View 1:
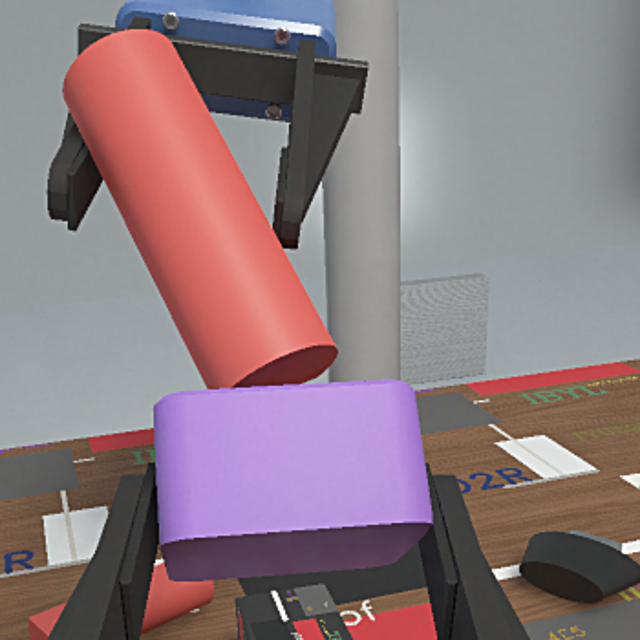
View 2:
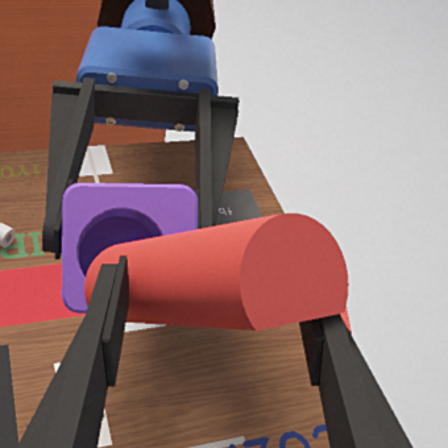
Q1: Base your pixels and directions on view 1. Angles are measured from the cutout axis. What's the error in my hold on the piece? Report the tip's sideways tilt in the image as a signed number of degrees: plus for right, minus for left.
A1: 21°
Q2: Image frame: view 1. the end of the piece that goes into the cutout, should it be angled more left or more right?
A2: left
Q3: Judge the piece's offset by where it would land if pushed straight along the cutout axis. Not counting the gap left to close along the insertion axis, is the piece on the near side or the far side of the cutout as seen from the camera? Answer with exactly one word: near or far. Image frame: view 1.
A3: far
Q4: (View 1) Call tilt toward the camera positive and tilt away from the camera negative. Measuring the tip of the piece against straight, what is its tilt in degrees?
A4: -3°
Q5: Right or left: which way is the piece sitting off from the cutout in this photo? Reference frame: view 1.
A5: left
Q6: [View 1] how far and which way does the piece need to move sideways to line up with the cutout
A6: 2 mm right
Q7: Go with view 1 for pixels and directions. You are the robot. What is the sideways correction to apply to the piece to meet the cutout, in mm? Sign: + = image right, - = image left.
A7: +2 mm
